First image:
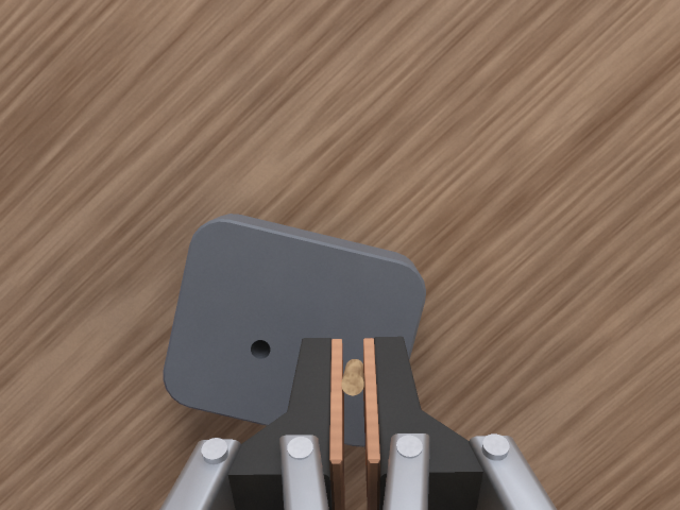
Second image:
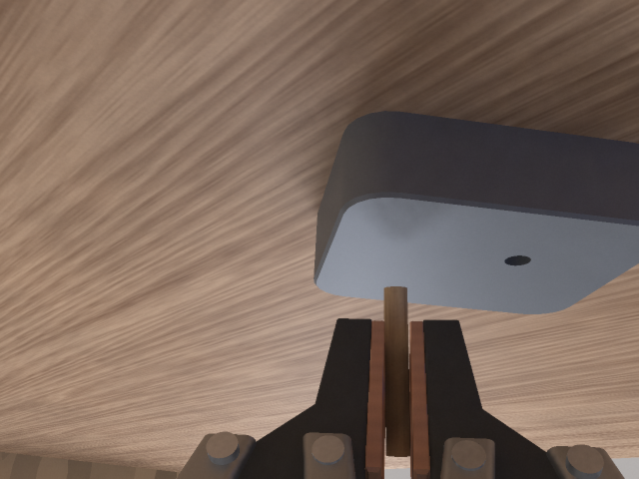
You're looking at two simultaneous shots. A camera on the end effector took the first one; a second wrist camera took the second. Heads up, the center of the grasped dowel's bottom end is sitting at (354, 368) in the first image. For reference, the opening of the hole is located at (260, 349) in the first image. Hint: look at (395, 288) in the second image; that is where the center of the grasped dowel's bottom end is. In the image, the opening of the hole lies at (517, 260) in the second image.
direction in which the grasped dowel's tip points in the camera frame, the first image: [0.04, 0.05, 1.00]
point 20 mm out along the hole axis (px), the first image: (248, 374)
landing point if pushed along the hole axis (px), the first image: (354, 359)
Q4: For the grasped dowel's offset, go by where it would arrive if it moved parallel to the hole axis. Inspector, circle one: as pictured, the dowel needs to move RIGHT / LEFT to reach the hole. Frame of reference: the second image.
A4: Right
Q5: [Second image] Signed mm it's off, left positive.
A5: 23 mm
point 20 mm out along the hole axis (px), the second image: (526, 362)
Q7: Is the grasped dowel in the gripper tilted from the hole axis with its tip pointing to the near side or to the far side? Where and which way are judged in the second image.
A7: near side
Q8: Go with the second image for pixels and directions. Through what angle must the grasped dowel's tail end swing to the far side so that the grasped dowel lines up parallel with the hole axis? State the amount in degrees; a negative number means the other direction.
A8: -12
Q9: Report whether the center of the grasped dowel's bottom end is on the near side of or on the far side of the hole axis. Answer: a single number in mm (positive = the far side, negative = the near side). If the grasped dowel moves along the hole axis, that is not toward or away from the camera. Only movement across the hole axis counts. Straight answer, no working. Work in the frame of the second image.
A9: -5
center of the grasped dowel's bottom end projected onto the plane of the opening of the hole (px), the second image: (395, 254)
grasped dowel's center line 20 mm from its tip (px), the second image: (397, 396)
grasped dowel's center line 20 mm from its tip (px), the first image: (353, 377)
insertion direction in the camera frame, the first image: [0.01, -0.15, 0.99]
